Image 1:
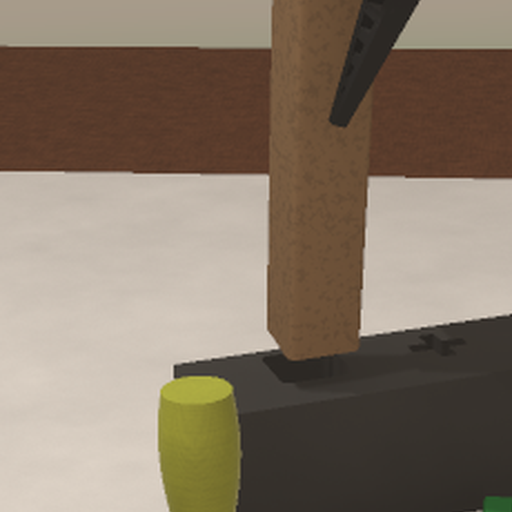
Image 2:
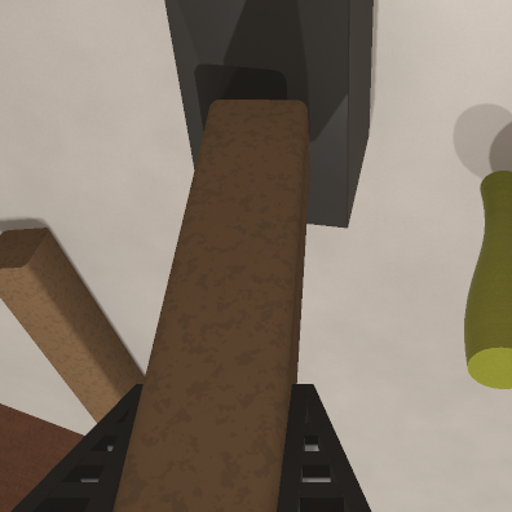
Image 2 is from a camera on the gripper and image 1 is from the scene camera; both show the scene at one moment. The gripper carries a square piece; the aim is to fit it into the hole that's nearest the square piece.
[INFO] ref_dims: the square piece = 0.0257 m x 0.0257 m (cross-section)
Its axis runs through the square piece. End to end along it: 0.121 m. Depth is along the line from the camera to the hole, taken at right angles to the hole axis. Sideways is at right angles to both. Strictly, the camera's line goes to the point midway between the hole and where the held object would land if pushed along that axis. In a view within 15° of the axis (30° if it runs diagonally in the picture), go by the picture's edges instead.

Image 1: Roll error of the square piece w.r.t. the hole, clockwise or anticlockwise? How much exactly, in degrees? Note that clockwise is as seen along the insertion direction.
0°
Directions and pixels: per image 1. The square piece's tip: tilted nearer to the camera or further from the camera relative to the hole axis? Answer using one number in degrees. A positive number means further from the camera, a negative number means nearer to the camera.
8
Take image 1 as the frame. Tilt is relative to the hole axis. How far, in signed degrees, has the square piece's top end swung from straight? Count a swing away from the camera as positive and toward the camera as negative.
-8°
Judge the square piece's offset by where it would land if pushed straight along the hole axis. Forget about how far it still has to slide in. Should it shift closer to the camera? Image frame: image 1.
No
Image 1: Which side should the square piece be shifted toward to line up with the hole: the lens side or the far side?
the far side
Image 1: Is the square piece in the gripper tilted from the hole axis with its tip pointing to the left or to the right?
left
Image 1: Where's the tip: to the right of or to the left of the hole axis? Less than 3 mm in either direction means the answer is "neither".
neither
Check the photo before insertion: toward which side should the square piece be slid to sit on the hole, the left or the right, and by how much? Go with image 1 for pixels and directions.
The left, 2.0 mm
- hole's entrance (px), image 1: [307, 364]
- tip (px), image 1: [312, 337]
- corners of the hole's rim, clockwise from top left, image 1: [259, 357], [329, 346], [355, 373], [283, 384]
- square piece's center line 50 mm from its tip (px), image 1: [317, 200]
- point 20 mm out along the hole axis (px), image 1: [305, 310]
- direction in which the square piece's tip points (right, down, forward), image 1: [-0.02, 0.81, 0.58]
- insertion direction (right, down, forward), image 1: [0.02, 0.89, 0.46]
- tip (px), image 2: [261, 140]
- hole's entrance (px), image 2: [243, 107]
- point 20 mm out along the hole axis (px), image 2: [224, 149]
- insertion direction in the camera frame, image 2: [0.15, -0.69, 0.71]
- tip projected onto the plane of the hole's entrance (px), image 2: [272, 112]
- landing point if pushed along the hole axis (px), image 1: [313, 374]
